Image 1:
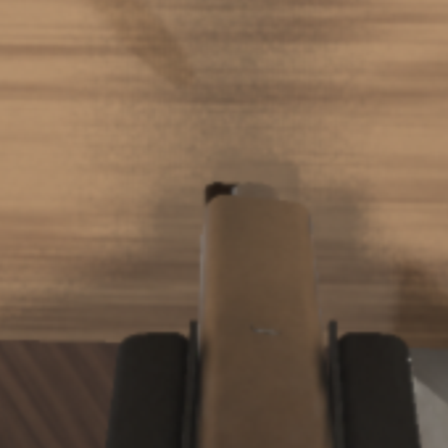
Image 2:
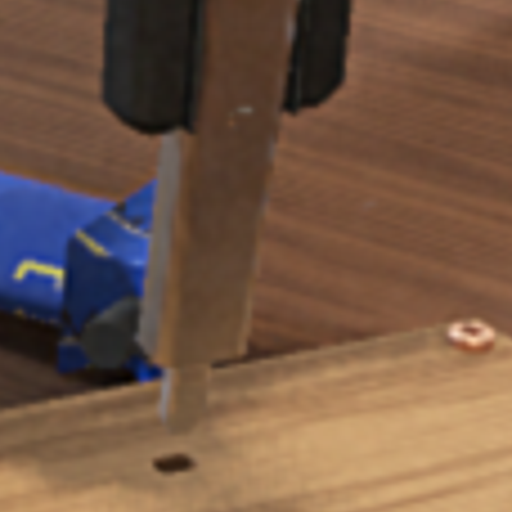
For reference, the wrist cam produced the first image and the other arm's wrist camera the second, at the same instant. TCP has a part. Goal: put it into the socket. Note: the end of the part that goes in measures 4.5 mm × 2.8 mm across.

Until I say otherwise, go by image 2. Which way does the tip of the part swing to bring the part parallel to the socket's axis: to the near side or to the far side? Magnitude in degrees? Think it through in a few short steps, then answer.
Tip at [179, 429]
30 mm back along its center line: [215, 171]
If it were straight, that would be at [206, 152]
The difference has a component of 15.3 px to the near side
At about 3.61 px/mm, that's 15.3 / 3.61 = 4.2 mm
Its rear end leans asin(4.2 / 30) = 8° that way, so its tip points to the far side
Final answer: 8° to the near side
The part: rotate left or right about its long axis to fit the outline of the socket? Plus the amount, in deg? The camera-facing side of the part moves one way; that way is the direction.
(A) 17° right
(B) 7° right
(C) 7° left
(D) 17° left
B
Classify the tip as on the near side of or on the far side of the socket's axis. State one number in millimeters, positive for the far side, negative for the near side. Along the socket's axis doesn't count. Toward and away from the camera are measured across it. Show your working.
Image 2: tip at [179, 429], socket at [175, 463]
Image 1: tip at [254, 189], socket at [227, 196]
Let g be the gap along the axis, d the offset away from image 2's camera, and s the offset to the right in image 2
s ≈ 0.1 mm
In image 2 it looks 3.5 mm out along the axis: 0.89 g + 0.46 d = 3.5
In image 1 it looks -1.0 mm out along the axis: 0.51 g + 0.76 d - 0.41 s = -1.0
Solving: g = 7.0 mm, d = -6.0 mm
Final answer: -6.0
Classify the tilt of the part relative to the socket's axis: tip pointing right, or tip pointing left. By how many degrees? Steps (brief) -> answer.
Tip at [179, 429]
30 mm back along its center line: [215, 171]
If it were straight, that would be at [206, 152]
The difference has a component of 10.0 px right
At about 10.52 px/mm, that's 10.0 / 10.52 = 1.0 mm
Its rear end leans asin(1.0 / 30) = 2° that way, so its tip points left
Final answer: 2° left
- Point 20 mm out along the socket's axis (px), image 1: [215, 304]
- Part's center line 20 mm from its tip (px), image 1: [257, 275]
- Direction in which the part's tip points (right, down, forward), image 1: [-0.02, -0.22, 0.98]
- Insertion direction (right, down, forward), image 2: [-0.04, 0.88, 0.48]
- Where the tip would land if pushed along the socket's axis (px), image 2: [173, 489]
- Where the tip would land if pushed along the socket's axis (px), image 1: [257, 155]
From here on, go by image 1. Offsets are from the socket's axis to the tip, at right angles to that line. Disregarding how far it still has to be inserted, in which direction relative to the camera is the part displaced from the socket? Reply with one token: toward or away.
toward
